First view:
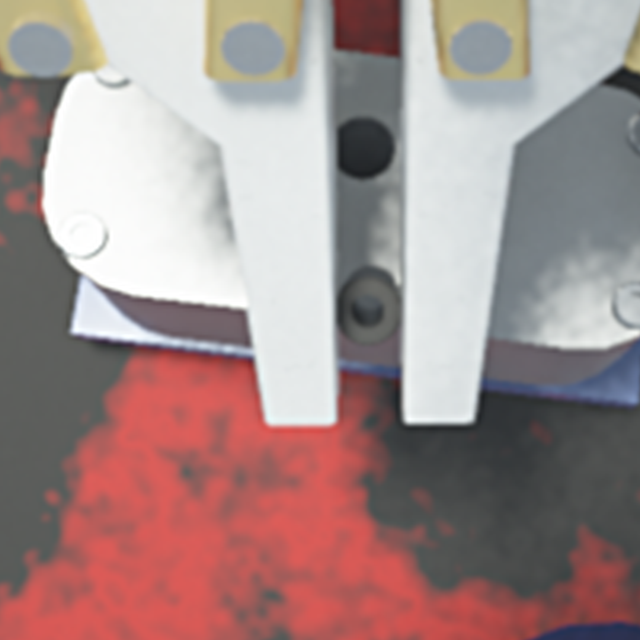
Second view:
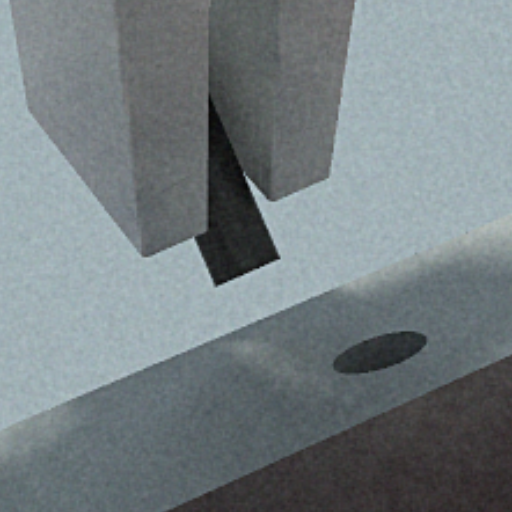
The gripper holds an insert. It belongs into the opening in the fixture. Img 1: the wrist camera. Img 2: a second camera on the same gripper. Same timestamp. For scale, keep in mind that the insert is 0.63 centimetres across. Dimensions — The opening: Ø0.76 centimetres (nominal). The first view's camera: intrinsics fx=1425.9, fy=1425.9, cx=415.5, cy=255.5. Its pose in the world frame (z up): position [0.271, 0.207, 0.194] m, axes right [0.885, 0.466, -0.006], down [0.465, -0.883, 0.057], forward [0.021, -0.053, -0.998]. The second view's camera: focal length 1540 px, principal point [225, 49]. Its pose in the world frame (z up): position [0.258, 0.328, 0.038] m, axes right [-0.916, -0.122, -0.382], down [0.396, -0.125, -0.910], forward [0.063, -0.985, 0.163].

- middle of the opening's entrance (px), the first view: [362, 148]
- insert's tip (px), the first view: [371, 294]
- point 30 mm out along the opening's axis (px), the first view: [360, 49]
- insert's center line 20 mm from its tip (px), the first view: [368, 309]
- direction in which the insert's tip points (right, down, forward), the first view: [-0.02, -0.04, 1.00]
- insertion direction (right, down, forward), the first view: [-0.03, 0.23, 0.97]
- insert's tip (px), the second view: [248, 272]
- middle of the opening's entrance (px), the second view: [379, 352]
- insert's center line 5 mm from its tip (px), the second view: [225, 220]
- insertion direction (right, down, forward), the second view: [0.31, 0.94, 0.12]
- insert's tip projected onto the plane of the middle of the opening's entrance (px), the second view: [265, 325]
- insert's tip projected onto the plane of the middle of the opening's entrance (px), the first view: [371, 303]
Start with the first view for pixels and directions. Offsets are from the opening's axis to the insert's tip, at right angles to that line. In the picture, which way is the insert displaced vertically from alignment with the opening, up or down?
Down
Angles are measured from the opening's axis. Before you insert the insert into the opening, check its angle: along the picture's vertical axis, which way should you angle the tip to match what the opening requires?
Down
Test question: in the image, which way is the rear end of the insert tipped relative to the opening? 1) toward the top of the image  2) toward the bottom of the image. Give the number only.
2
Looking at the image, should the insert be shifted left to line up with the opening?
Yes
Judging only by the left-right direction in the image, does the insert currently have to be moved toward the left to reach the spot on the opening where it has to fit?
Yes
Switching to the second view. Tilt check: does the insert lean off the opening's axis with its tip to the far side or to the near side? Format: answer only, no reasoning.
near side
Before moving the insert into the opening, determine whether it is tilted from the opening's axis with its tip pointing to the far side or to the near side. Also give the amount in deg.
near side, 15°
